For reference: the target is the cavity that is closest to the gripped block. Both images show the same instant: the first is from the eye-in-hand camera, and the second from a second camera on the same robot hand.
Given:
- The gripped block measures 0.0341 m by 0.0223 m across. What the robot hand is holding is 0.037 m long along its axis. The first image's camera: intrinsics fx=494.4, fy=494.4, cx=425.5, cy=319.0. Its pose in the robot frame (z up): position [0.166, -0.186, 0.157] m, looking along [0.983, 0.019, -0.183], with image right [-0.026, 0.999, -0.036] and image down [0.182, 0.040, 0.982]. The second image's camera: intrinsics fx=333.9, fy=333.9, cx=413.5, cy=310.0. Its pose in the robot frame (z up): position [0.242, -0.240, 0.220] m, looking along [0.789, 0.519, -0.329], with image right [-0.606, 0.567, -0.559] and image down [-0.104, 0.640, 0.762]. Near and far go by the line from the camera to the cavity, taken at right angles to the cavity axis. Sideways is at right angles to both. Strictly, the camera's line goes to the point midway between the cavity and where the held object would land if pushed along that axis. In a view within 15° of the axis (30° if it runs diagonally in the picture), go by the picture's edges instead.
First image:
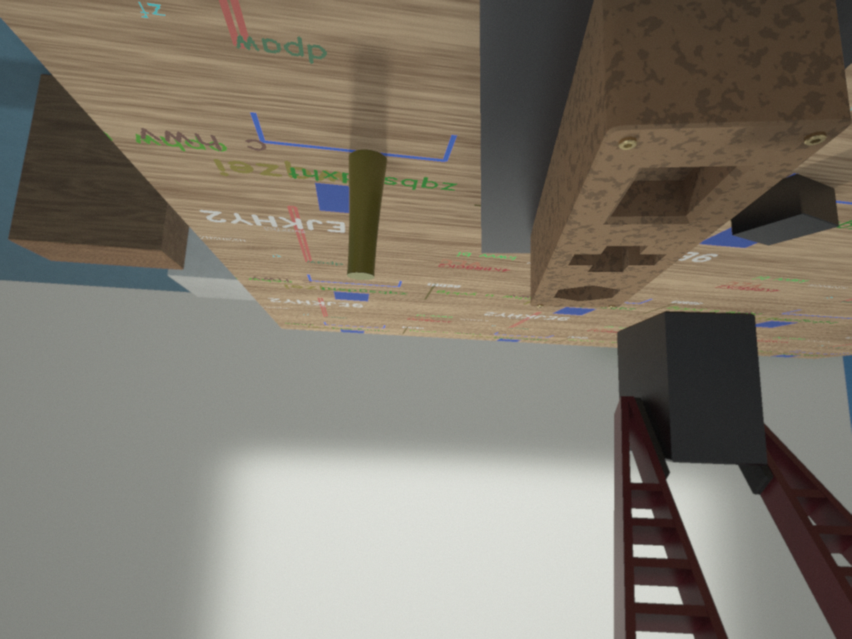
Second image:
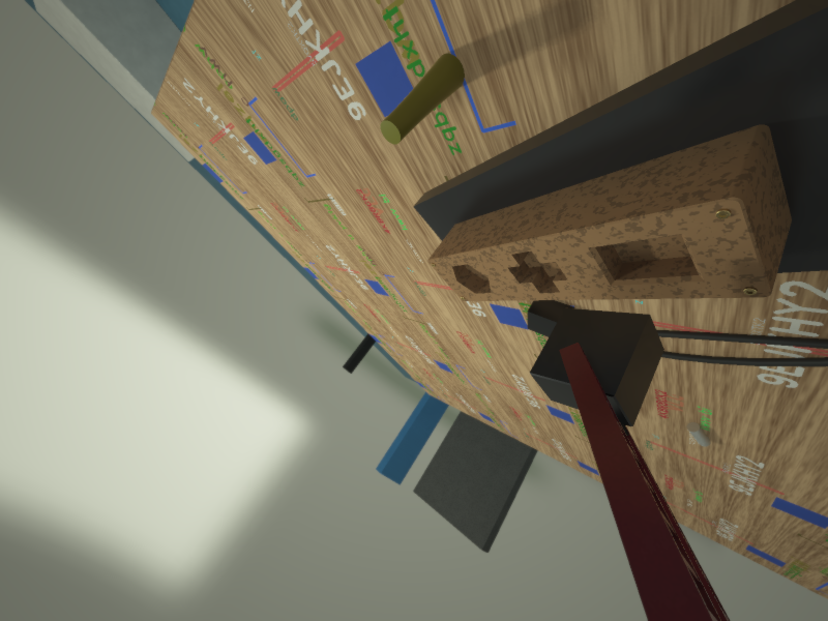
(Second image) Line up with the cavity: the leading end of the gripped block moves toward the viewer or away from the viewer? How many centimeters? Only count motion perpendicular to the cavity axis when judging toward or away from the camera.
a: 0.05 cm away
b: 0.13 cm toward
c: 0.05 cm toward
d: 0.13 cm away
b
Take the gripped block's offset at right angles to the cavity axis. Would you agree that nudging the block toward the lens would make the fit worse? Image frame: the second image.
No
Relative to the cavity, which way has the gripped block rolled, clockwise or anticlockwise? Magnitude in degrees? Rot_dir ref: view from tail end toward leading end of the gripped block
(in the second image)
5° clockwise
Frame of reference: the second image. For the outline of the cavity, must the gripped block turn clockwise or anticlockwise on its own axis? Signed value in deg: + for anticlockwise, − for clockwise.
+5
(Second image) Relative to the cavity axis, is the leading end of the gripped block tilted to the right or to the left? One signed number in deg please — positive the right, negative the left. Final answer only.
0
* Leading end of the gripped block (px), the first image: (677, 322)
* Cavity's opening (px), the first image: (667, 199)
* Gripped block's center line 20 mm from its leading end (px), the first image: (681, 393)
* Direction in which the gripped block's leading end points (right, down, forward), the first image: [0.03, -0.98, 0.17]
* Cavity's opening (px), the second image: (642, 263)
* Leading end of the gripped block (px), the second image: (612, 326)
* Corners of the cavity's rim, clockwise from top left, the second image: (593, 250), (679, 237), (697, 278), (613, 283)
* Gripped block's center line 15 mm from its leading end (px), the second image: (598, 354)
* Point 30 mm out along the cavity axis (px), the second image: (619, 312)
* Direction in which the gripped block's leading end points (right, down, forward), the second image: [0.56, -0.76, 0.32]
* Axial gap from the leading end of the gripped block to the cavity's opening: 3.72 cm
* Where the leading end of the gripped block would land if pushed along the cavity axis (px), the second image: (640, 265)
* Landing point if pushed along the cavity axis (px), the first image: (670, 200)
